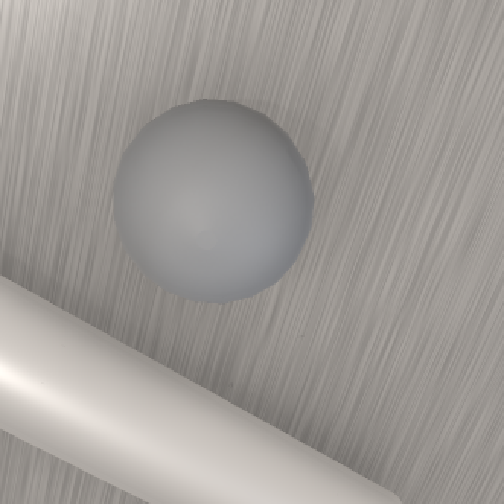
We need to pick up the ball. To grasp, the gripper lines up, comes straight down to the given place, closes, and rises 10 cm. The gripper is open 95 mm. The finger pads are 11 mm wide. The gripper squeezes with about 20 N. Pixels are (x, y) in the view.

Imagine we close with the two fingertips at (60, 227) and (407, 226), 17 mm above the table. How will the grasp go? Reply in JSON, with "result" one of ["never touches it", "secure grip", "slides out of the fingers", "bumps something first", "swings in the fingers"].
{"result": "secure grip"}
